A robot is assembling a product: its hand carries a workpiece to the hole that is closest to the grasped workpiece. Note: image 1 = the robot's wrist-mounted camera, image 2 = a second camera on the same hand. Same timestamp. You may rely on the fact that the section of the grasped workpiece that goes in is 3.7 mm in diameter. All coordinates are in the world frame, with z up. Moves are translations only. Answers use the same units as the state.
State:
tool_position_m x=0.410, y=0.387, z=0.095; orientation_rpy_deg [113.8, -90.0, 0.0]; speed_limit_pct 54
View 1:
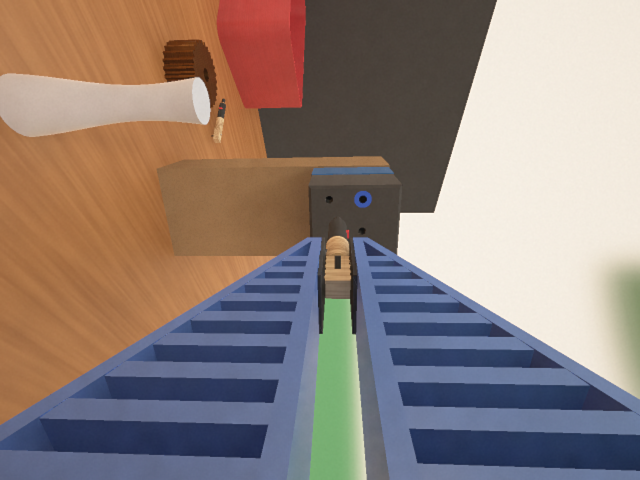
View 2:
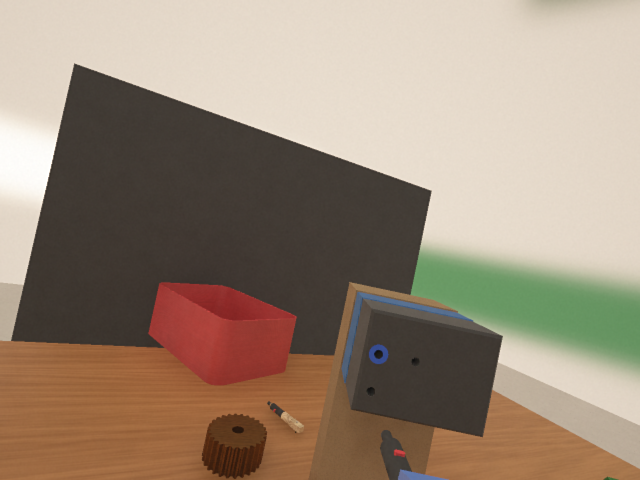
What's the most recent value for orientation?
[113.8, -90.0, 0.0]
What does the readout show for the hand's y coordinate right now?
0.387 m
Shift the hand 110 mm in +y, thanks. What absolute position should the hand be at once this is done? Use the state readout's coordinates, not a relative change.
x=0.410, y=0.497, z=0.095
